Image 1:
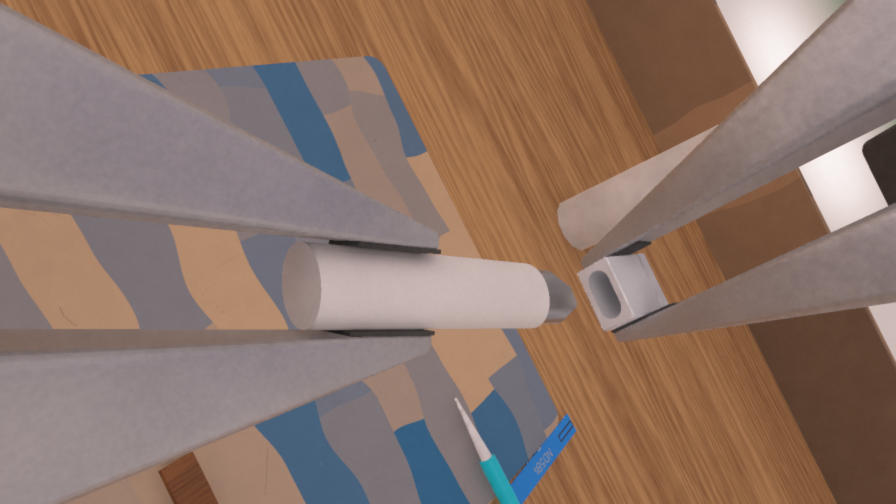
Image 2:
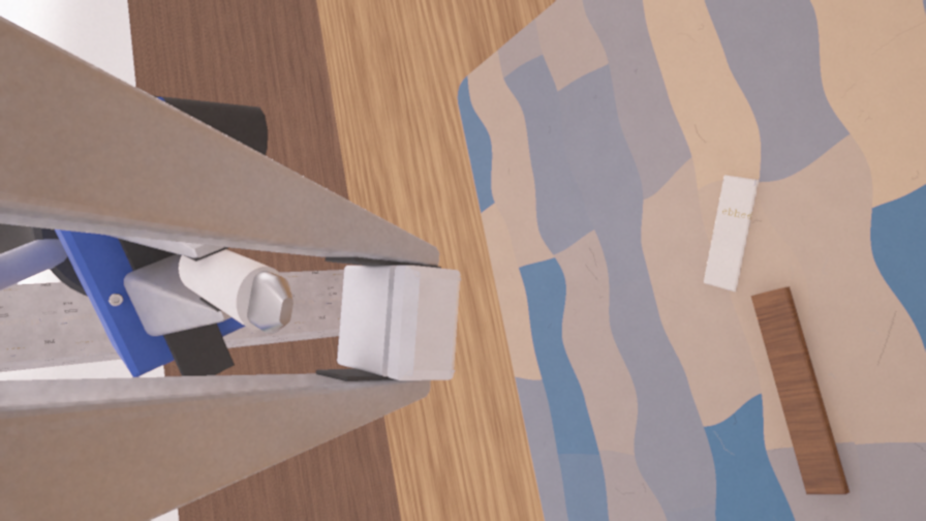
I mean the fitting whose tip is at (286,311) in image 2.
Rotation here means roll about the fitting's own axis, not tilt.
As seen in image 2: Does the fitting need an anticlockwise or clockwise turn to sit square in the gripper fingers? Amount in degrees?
anticlockwise, 31 degrees

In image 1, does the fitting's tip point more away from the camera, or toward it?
away

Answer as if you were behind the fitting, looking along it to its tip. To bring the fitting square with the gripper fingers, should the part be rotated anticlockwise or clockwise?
clockwise

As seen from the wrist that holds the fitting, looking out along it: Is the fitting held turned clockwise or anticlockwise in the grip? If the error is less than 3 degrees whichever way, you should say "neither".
anticlockwise
